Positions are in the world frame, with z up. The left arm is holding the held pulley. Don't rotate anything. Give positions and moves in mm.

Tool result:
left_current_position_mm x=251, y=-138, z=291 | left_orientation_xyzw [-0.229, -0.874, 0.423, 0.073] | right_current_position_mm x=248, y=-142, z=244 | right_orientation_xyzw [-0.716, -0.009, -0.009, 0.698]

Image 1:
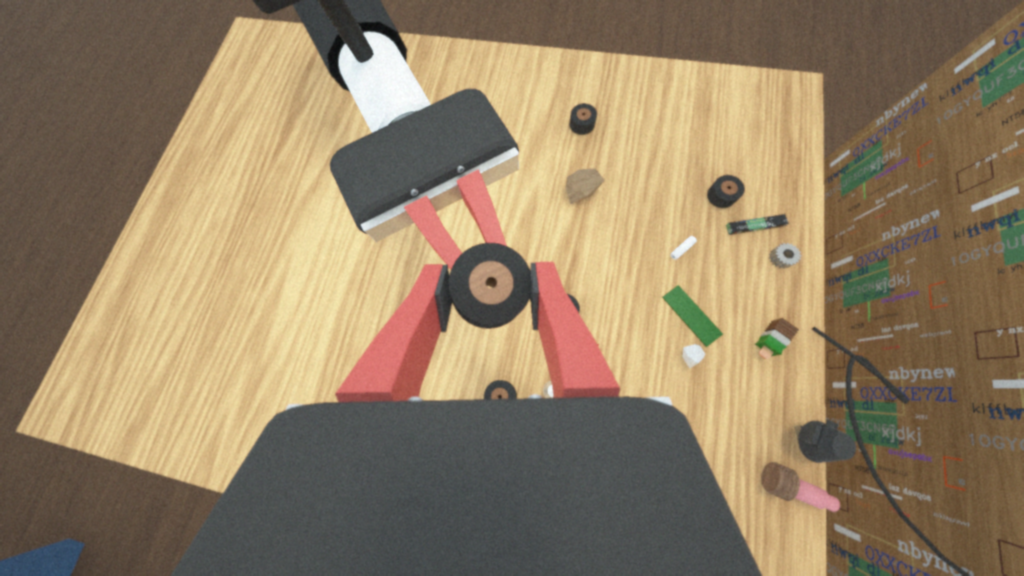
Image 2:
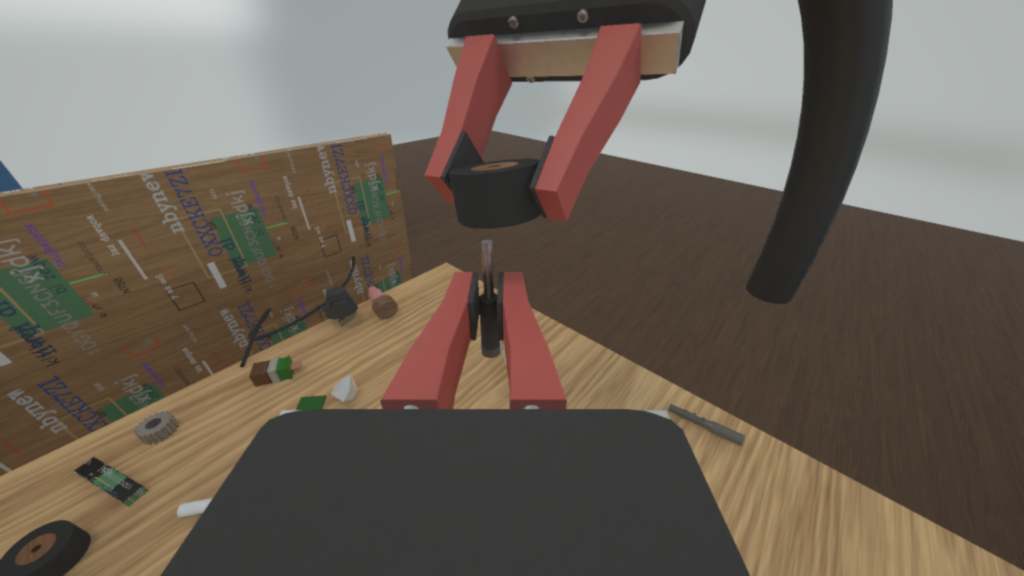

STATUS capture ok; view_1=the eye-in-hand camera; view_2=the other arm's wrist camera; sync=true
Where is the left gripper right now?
x=251, y=-138, z=291
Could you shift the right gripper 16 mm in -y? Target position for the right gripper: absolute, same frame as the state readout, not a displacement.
x=248, y=-158, z=244
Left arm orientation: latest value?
[-0.229, -0.874, 0.423, 0.073]
